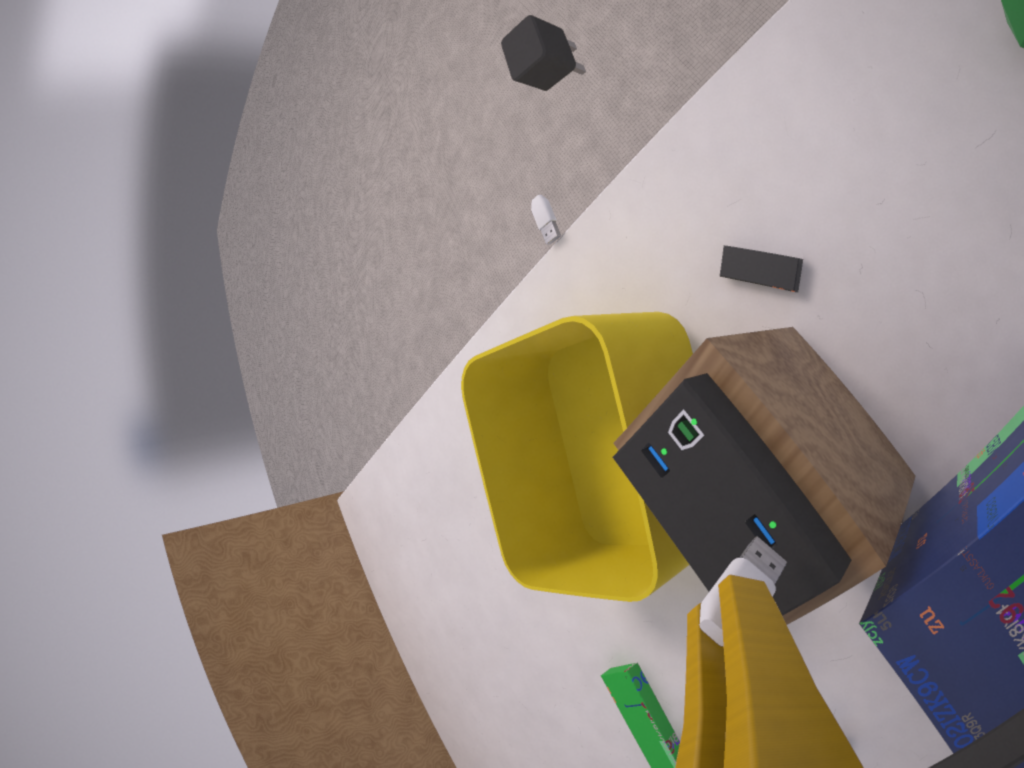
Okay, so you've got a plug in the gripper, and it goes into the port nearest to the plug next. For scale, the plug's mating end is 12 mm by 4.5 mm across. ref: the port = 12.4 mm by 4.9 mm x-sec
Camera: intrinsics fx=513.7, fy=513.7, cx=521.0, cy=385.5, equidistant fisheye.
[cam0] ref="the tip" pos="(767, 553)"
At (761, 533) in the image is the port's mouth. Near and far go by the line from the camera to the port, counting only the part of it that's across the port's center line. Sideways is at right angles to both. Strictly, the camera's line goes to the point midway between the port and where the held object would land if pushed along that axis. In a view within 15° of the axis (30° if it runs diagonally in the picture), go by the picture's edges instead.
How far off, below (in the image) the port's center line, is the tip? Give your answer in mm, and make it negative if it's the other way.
5.8

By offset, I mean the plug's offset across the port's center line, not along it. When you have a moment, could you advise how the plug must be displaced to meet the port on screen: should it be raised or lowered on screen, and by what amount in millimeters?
Raised, 5.8 mm

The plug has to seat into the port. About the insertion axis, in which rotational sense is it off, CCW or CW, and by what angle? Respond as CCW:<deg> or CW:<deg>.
CCW:10.0

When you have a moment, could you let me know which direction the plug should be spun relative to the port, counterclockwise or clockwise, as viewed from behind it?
Clockwise

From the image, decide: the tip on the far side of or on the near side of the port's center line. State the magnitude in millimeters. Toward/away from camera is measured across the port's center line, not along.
4.5 mm to the near side

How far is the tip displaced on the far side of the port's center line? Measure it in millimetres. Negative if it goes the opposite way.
-4.5

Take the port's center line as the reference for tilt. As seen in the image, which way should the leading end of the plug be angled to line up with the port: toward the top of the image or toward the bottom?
bottom

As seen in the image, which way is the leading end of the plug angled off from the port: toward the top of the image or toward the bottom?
top

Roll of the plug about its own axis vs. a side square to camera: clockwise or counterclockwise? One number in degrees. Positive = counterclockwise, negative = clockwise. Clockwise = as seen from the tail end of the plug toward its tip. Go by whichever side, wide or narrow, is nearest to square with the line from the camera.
-11.4

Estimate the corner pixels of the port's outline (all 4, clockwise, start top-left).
(744, 521), (755, 513), (778, 545), (766, 552)

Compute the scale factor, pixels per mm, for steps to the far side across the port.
2.8

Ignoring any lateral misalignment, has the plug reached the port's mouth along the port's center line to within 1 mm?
No

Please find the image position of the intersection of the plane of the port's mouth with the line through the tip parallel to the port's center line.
(782, 537)
